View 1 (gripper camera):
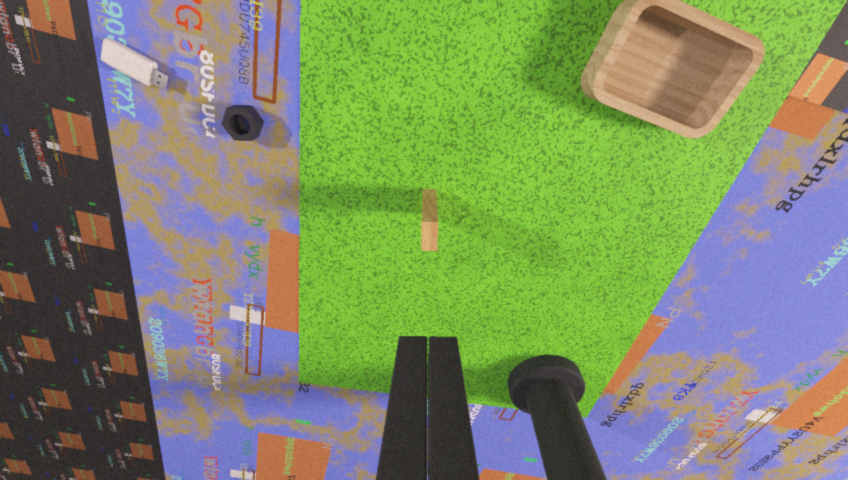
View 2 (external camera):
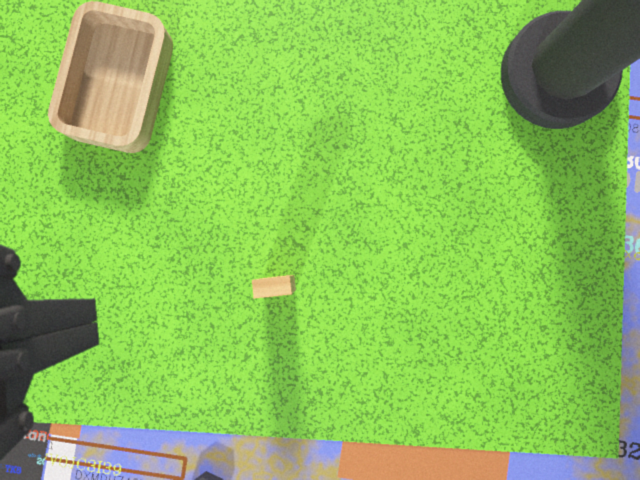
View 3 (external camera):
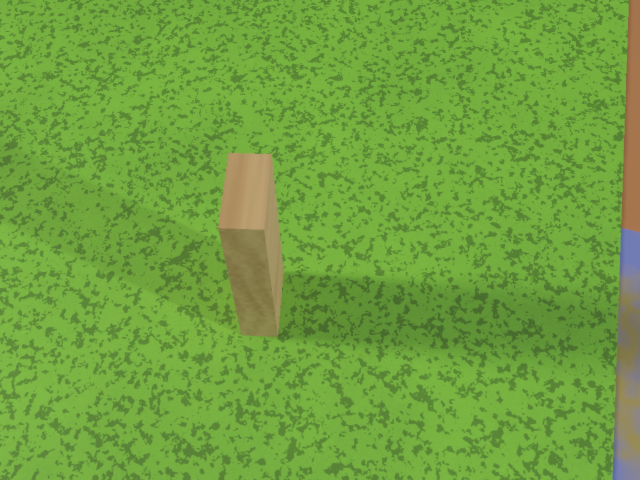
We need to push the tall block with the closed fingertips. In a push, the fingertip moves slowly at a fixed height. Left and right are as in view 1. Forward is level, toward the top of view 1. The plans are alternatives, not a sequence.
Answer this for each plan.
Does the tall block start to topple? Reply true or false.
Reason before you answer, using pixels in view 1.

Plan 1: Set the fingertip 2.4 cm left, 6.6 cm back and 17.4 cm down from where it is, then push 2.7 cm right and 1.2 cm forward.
Center of mass: (429, 217)
Path: (397, 246) to (430, 233)
The push is 6.1 cm up, and the edge of the base is 0.7 cm past the center of mass.
Tipping takes table friction over about 0.1, and most tables have more.
Answer: true

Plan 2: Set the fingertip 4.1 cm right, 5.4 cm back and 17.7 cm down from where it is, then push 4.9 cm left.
Center of mass: (429, 217)
Path: (479, 231) to (418, 231)
The push is 5.8 cm up, and the edge of the base is 0.6 cm past the center of mass.
Tipping takes table friction over about 0.1, and most tables have more.
Answer: true
